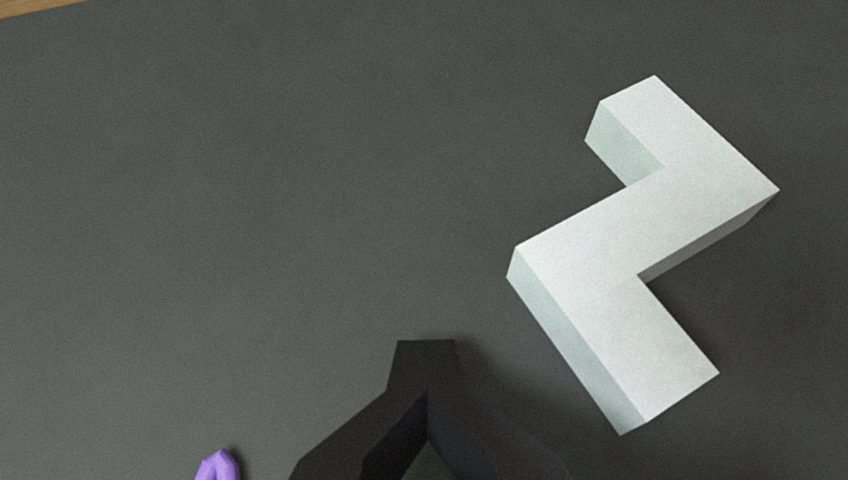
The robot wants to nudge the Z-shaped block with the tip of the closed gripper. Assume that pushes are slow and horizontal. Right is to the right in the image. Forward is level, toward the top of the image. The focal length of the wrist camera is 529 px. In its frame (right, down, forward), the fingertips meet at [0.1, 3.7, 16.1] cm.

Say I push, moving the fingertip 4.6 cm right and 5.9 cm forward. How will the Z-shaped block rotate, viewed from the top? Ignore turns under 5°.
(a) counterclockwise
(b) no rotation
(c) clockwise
c
